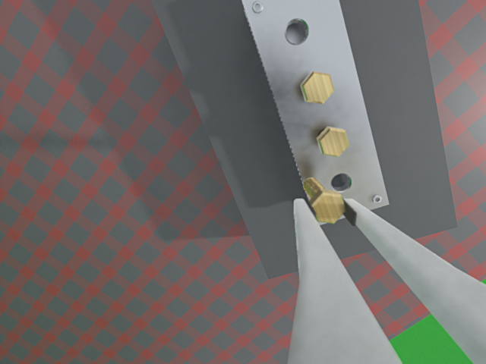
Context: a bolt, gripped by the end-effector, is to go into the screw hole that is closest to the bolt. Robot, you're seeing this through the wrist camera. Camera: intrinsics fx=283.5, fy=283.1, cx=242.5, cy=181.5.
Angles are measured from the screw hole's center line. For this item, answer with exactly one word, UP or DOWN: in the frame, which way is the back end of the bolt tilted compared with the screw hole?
UP
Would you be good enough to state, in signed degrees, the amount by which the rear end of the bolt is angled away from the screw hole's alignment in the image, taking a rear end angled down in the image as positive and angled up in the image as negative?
-2°
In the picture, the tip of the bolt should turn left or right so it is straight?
right
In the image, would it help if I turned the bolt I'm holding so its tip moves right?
Yes
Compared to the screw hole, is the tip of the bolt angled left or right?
Left.
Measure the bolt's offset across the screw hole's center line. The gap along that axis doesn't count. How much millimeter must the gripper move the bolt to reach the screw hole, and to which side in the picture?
17.1 mm to the right
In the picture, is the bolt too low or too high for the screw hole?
It's too high in the picture.
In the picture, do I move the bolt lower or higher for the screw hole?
Move it lower in the picture.
